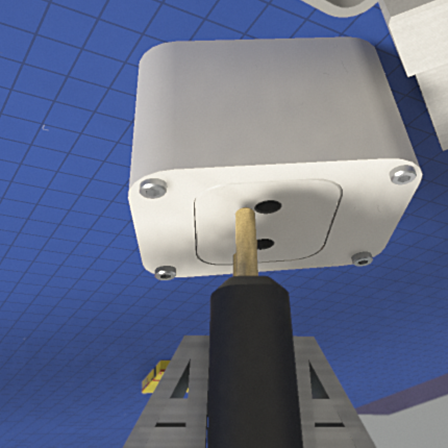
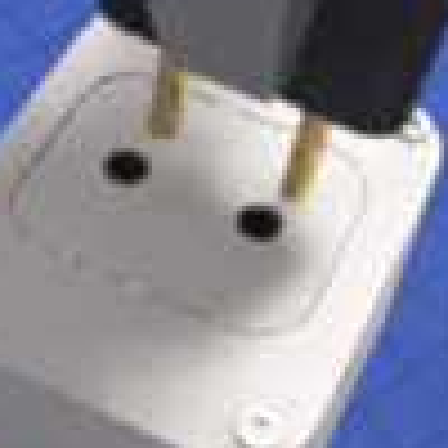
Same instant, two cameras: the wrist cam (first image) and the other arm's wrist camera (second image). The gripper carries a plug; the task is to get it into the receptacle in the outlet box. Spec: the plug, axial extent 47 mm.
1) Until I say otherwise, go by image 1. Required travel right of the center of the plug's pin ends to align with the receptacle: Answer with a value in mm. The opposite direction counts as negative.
5.2

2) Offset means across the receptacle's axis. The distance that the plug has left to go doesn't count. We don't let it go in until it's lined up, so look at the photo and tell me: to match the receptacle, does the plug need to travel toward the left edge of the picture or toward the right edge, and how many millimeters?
Toward the right edge, 5.2 mm

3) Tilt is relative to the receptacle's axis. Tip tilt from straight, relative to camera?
4° away from the camera.

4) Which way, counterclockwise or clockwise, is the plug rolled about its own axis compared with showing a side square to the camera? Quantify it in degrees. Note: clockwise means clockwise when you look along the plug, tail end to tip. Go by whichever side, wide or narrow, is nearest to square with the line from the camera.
clockwise, 3 deg

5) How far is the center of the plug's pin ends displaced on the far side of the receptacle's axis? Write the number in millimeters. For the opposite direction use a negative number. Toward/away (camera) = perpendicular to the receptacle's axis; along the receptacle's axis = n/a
-2.8

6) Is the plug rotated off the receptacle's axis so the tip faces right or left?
right

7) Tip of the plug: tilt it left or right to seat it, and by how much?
Left by 3°

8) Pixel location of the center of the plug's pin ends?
(243, 233)

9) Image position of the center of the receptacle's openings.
(264, 226)

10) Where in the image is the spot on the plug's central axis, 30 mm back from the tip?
(247, 383)

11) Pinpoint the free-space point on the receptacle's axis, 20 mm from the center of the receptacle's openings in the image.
(275, 316)

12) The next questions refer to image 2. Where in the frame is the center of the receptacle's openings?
(192, 194)

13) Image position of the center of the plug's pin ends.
(227, 159)

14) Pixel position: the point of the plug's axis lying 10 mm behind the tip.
(241, 106)

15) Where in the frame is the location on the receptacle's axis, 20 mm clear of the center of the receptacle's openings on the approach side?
(205, 87)

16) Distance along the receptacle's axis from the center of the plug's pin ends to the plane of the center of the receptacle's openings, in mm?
2.5 mm

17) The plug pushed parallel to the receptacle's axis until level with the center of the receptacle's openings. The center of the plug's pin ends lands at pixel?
(225, 172)

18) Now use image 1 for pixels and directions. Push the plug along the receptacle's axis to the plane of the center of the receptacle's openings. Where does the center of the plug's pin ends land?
(242, 223)

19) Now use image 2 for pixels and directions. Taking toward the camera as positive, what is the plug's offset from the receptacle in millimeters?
-4.5 mm

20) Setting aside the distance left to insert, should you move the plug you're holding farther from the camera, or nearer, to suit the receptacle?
Nearer
